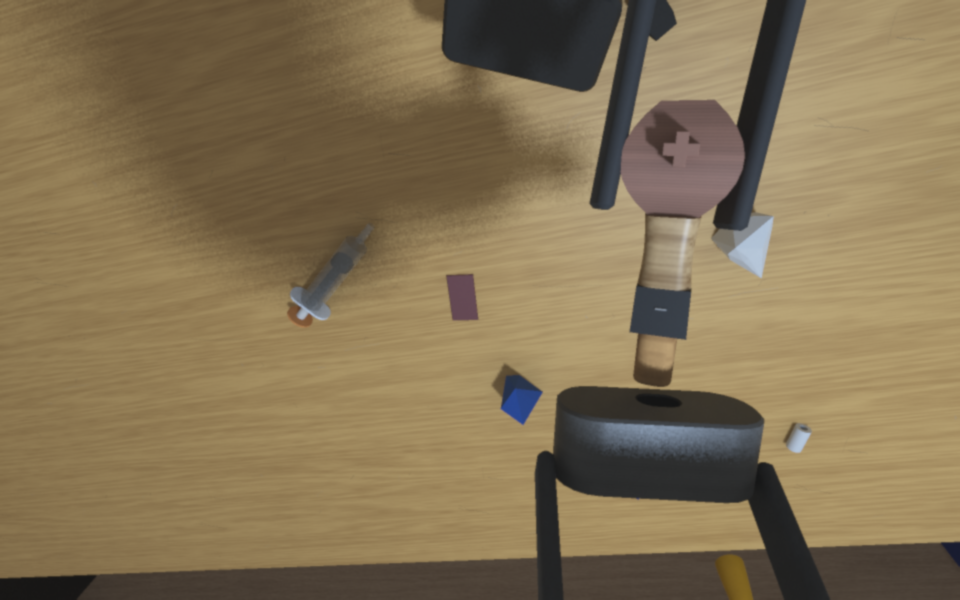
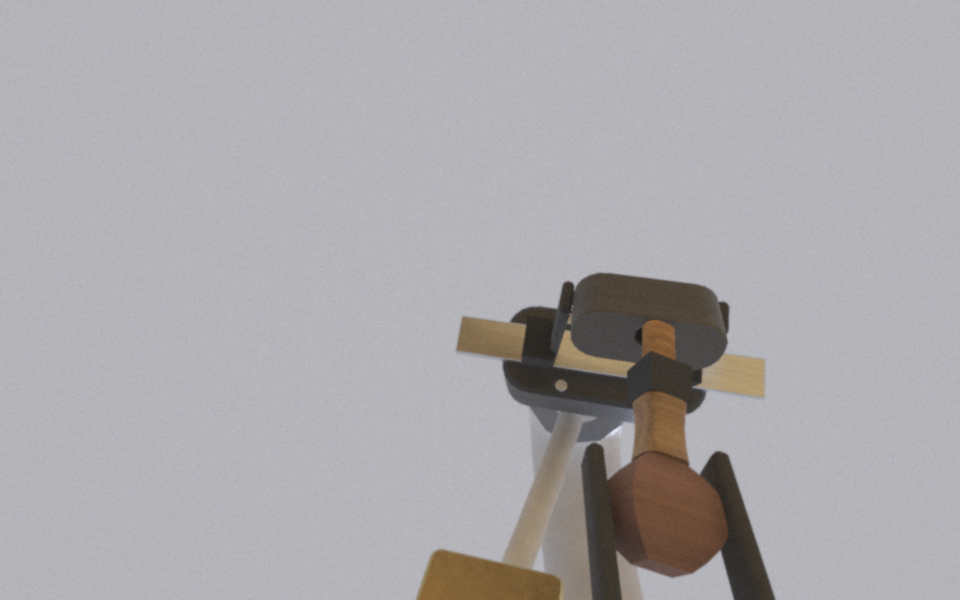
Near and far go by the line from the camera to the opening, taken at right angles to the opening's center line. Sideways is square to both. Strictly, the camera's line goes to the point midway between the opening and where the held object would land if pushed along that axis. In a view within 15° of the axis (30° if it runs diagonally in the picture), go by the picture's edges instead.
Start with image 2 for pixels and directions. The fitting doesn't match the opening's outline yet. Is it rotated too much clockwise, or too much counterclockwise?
It's rotated too much clockwise.

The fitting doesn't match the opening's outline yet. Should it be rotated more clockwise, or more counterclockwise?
It should be rotated more counterclockwise.

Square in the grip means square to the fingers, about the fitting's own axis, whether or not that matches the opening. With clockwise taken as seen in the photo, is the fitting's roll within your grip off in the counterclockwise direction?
No

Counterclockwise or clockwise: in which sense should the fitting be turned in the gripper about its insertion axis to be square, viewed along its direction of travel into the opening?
Counterclockwise

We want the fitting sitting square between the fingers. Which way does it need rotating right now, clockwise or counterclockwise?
It needs rotating counterclockwise, by 18°.

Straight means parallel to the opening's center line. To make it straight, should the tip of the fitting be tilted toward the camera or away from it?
The tip should be tilted 7° away from the camera.

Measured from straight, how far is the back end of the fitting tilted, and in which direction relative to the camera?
7°, away from the camera

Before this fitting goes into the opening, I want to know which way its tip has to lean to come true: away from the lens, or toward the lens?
Away from the lens

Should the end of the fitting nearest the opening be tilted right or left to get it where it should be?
left

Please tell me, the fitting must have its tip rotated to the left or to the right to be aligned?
To the left.

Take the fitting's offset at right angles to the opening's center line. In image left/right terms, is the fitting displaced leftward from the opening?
No

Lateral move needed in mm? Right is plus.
-1.8 mm

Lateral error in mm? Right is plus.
1.8 mm

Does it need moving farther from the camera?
Yes.
